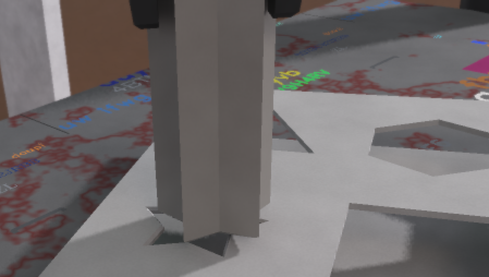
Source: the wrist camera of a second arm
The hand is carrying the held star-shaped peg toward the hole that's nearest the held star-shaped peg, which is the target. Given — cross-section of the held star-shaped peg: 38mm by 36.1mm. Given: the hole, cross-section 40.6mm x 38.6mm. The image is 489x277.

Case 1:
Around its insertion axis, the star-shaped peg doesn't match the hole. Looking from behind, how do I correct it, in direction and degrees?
Clockwise by 22°
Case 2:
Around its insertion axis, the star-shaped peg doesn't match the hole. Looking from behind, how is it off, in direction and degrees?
Counter-clockwise by 22°
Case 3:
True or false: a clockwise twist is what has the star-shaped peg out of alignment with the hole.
False
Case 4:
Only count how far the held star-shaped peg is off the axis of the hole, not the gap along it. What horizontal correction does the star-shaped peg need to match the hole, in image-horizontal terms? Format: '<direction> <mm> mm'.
left 6 mm
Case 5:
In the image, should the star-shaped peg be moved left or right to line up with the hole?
Left
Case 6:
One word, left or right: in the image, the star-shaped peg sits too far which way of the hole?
right
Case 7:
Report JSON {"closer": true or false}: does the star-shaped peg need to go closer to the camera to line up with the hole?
{"closer": false}
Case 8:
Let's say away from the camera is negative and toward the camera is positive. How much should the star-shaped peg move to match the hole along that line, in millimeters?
-2 mm
